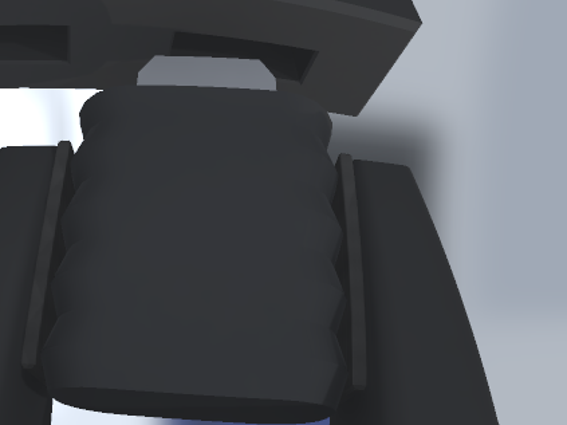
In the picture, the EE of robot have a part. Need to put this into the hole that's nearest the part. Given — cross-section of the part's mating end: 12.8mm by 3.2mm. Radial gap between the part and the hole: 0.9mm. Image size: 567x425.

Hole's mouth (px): (241, 58)
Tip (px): (207, 66)
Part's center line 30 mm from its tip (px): (194, 369)
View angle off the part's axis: 45 deg
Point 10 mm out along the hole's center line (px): (254, 134)
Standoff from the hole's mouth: 2 mm
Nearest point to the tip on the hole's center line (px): (244, 73)
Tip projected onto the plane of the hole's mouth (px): (205, 51)
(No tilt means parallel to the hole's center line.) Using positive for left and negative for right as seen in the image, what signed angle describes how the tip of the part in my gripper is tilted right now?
-6°
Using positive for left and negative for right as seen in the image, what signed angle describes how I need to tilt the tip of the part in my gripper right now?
6°
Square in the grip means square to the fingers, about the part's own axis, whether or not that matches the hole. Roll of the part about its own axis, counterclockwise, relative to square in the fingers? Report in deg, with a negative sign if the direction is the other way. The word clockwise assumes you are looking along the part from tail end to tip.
0
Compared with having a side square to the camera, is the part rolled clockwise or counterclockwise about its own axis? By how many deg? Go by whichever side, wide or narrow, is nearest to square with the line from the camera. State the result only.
0 deg
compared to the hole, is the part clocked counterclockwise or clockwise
counterclockwise
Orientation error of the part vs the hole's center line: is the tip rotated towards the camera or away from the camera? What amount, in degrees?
Away, 2 deg
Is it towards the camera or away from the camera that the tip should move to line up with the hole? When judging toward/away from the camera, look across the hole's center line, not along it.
Away
